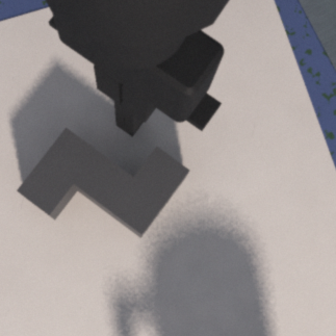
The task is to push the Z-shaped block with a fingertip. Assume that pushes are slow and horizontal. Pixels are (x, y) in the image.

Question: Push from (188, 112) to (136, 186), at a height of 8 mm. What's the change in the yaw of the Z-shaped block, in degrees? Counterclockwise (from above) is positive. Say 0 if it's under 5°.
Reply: -19
